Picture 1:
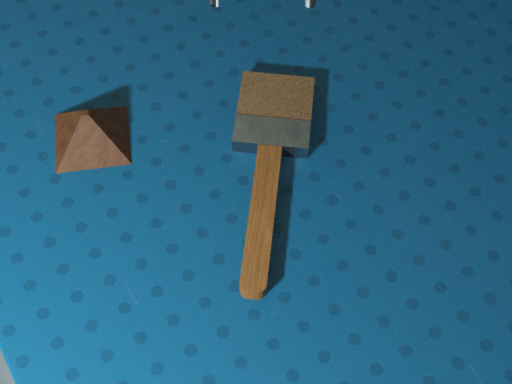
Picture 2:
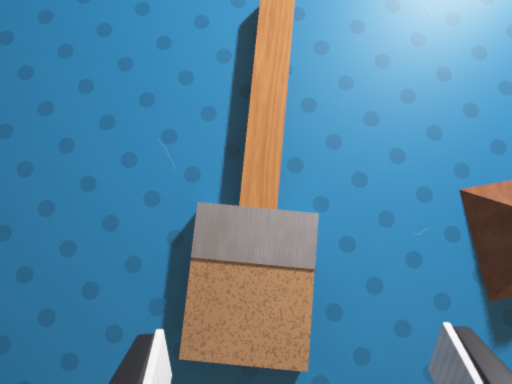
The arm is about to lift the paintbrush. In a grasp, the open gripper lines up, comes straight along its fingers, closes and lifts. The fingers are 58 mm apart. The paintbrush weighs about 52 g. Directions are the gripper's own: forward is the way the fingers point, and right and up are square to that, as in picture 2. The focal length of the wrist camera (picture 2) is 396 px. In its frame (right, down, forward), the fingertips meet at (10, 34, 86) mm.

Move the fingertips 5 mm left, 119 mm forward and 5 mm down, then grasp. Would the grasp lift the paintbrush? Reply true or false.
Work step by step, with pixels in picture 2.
Open fingertips: (201, 148) and (321, 145)
Their height above the table: 14 mm
Way in: clear.
The fingers overlap it by 4 mm from their tips.
Width at the pads: 18 mm
Once gripped, the pads press on it about 10° from head-on.
Weight: about 52 g
Center of mass: (257, 209)
The pads can hold that.
Answer: true

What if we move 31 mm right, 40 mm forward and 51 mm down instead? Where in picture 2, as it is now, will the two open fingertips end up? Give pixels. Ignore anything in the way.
(287, 348) and (443, 345)

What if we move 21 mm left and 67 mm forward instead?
(142, 195) and (302, 192)

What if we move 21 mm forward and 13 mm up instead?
(176, 243) and (411, 238)

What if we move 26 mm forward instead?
(184, 270) and (395, 265)
